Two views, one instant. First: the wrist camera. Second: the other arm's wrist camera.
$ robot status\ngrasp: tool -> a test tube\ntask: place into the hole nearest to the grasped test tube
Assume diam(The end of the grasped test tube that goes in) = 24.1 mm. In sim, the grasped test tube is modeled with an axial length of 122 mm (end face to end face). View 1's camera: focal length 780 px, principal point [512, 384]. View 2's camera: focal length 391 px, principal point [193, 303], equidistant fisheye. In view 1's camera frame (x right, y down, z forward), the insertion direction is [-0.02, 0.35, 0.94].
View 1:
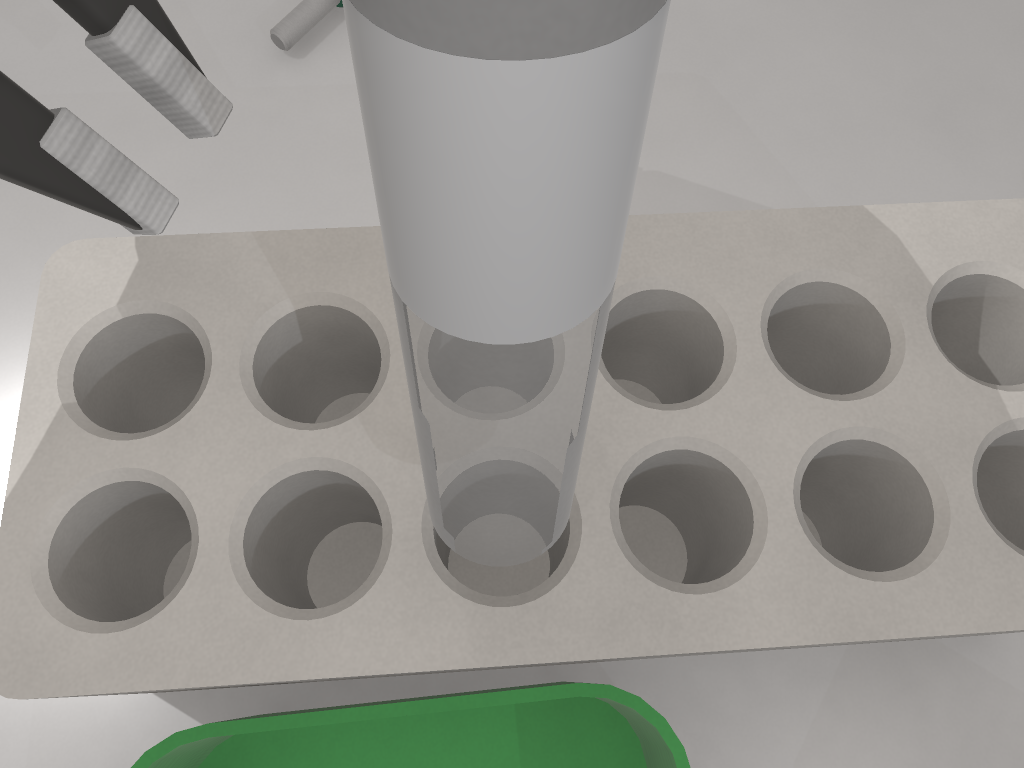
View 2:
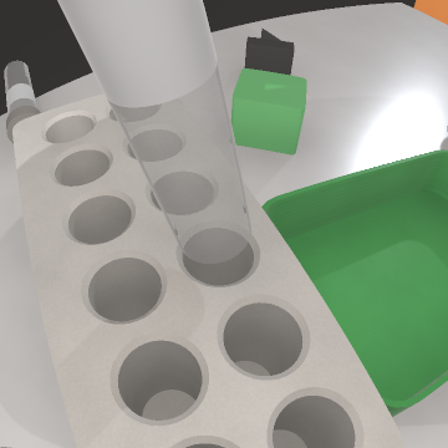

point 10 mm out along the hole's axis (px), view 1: [502, 513]
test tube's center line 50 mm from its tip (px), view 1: [502, 314]
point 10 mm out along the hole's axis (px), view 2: [219, 233]
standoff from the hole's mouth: 11 mm
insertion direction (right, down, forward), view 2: [0.01, 0.49, 0.87]
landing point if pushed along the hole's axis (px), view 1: [499, 513]
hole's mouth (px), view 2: [218, 251]
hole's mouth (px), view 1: [501, 524]
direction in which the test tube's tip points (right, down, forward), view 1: [-0.02, 0.55, 0.83]
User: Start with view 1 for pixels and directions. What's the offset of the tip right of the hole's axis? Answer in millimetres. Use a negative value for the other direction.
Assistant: 0
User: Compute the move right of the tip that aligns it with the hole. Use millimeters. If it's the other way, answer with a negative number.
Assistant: 0
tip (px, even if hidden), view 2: [214, 233]
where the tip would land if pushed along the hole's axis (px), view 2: [213, 254]
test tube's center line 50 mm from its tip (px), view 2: [172, 109]
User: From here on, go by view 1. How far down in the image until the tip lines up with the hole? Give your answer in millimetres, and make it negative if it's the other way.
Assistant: +2
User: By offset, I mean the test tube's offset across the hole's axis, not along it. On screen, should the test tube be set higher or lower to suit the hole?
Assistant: lower
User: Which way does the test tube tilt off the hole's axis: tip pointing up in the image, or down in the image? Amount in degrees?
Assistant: down, 13.0 deg
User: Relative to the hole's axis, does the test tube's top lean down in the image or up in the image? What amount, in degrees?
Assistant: up, 13.0 deg
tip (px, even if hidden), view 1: [500, 500]
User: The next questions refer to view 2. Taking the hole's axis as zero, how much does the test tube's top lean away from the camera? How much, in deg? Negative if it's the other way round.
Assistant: -5.5
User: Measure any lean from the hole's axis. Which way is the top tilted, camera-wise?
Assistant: Toward the camera.
